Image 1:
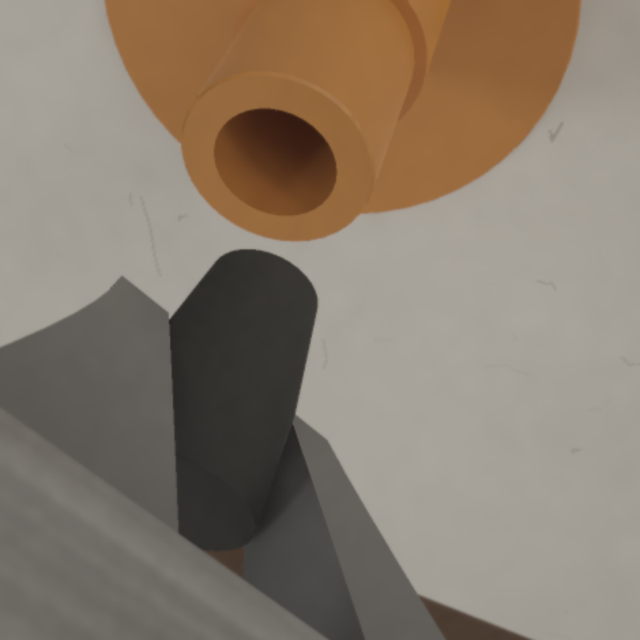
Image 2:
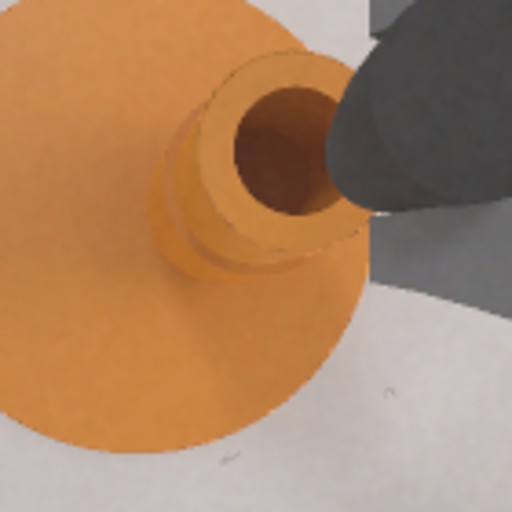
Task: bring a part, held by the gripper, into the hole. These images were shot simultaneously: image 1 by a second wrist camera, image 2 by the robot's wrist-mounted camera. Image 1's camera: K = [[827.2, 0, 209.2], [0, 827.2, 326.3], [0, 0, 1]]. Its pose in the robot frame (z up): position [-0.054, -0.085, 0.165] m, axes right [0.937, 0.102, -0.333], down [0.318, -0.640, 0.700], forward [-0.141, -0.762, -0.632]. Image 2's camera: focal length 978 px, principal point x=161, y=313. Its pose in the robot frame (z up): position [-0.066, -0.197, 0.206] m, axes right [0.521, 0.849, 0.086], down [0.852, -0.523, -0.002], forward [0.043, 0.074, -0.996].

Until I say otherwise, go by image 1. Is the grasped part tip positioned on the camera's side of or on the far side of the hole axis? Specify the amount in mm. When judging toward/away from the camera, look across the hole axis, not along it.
camera's side, 2.3 mm
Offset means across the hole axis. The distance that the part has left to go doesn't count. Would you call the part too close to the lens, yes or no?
Yes
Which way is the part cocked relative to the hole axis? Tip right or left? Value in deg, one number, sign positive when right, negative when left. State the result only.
1
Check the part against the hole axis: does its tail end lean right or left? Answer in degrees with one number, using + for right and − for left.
-1
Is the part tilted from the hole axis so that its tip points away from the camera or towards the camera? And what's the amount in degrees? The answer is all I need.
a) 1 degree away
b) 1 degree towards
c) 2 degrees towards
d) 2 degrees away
c
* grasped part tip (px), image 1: x=263, y=292
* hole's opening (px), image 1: x=274, y=164
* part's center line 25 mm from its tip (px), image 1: x=183, y=459
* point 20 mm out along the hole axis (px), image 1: x=229, y=255
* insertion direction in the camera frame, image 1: [0.33, -0.70, 0.63]
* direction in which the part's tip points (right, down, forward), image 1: [0.36, -0.71, 0.60]
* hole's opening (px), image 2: x=297, y=151
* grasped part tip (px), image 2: x=383, y=153
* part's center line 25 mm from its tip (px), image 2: x=460, y=104
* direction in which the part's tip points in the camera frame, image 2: [-0.05, 0.01, 1.00]
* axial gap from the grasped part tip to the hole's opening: 25.4 mm
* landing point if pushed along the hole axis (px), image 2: x=327, y=182
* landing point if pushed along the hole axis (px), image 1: x=316, y=169
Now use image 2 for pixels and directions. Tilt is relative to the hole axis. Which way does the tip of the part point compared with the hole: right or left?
Right
